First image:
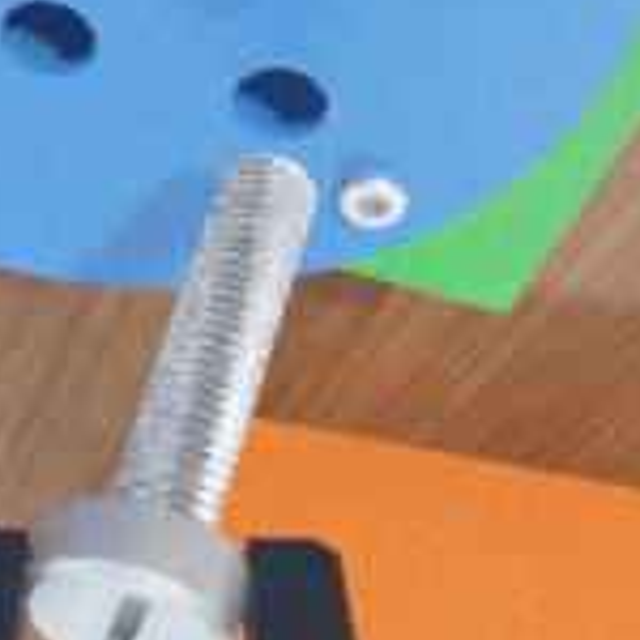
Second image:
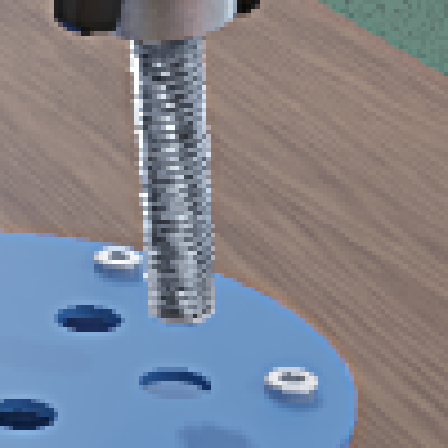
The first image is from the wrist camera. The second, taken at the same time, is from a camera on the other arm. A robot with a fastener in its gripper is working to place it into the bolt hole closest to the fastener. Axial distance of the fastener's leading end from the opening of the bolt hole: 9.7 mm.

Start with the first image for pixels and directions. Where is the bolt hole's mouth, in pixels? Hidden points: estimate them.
x=279, y=104
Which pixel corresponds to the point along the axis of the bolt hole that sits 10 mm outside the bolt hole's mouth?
x=269, y=188
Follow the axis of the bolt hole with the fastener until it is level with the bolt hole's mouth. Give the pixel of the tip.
x=280, y=105
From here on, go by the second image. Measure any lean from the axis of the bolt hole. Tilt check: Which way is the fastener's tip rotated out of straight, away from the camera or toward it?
The tip is rotated 5° away from the camera.
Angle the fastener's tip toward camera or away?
toward
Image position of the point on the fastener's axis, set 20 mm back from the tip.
x=173, y=158
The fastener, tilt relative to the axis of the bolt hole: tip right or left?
Right
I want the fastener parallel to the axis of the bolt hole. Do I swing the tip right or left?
Left
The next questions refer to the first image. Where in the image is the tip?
x=270, y=186
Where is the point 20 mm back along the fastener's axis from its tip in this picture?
x=210, y=368
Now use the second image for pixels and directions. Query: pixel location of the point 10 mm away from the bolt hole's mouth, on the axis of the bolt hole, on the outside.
x=180, y=307
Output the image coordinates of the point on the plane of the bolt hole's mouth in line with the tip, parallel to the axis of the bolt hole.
x=176, y=384
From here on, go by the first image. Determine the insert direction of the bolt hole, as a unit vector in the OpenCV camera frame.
[0.12, -0.80, 0.59]
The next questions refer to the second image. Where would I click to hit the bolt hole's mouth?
x=175, y=383
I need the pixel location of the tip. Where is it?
x=181, y=310
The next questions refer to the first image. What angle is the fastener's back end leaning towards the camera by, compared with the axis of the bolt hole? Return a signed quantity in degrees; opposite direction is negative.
1
